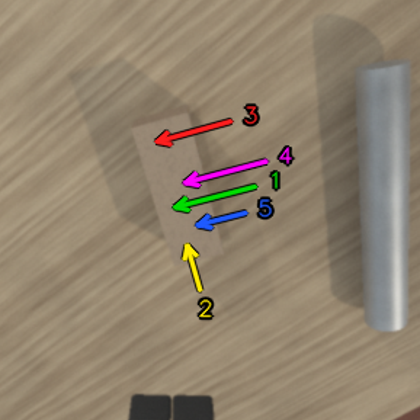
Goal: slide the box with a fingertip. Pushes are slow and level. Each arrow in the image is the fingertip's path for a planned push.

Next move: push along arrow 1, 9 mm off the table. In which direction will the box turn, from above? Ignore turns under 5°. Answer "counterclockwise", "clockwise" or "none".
clockwise

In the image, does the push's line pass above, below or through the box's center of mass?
Below it

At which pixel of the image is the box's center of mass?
(180, 187)

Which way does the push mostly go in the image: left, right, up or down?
left

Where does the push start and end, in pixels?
From (255, 186) to (175, 207)
